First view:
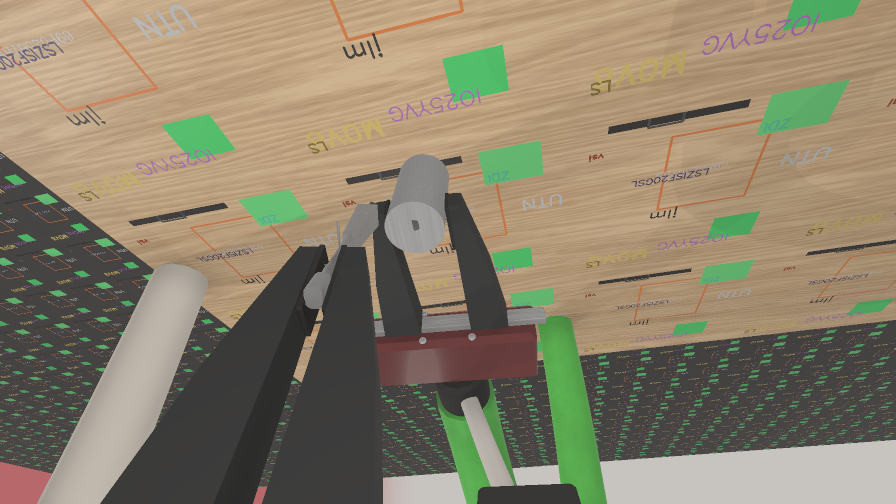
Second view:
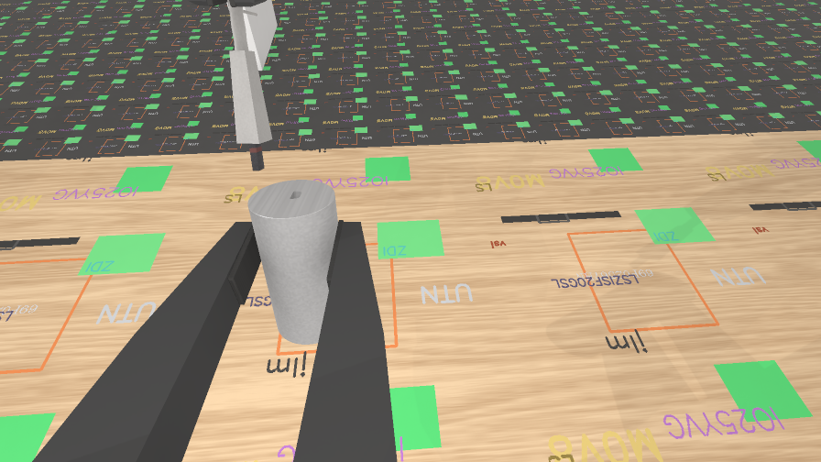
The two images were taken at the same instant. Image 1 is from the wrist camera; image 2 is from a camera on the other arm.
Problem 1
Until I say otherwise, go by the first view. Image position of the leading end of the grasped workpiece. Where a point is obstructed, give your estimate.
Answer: x=373, y=206
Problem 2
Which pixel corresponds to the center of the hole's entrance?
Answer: x=415, y=225
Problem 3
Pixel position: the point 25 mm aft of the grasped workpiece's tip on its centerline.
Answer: x=360, y=226
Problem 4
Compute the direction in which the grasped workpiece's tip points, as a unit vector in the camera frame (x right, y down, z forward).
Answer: [0.06, -0.42, 0.90]
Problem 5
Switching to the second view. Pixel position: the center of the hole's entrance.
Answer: x=296, y=194
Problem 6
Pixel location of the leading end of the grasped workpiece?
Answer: x=259, y=169
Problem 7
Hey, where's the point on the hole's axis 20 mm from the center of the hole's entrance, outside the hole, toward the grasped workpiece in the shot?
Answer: x=287, y=141
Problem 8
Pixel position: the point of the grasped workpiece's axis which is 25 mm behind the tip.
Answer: x=249, y=102
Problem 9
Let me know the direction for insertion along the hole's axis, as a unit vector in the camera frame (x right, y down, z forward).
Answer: [0.00, 0.85, 0.53]
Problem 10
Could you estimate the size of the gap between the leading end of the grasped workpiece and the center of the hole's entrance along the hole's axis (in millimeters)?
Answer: 3.6
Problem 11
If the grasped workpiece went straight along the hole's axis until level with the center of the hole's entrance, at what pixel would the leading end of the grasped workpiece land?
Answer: x=261, y=178
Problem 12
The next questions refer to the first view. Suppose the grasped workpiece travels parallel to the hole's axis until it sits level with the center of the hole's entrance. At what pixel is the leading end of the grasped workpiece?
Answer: x=374, y=203
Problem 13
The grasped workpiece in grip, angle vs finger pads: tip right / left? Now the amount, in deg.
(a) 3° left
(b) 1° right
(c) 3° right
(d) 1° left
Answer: c
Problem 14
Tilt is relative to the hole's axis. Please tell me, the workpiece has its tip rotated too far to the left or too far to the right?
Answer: Too far to the right.
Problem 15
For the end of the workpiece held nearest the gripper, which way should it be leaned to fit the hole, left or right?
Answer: right
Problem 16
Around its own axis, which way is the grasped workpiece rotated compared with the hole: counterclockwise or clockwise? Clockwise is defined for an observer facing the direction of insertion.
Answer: Clockwise
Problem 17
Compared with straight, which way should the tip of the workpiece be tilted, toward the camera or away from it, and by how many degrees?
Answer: Toward the camera, 9°
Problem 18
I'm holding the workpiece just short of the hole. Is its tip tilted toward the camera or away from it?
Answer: Away from the camera.
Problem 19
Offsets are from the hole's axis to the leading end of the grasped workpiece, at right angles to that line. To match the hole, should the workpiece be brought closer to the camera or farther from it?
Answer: Farther
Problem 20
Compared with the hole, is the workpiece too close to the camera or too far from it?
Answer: Too close
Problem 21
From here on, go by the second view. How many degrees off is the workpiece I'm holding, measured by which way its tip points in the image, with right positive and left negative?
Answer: -3°
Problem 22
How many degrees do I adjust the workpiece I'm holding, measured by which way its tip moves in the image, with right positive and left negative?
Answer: 3°
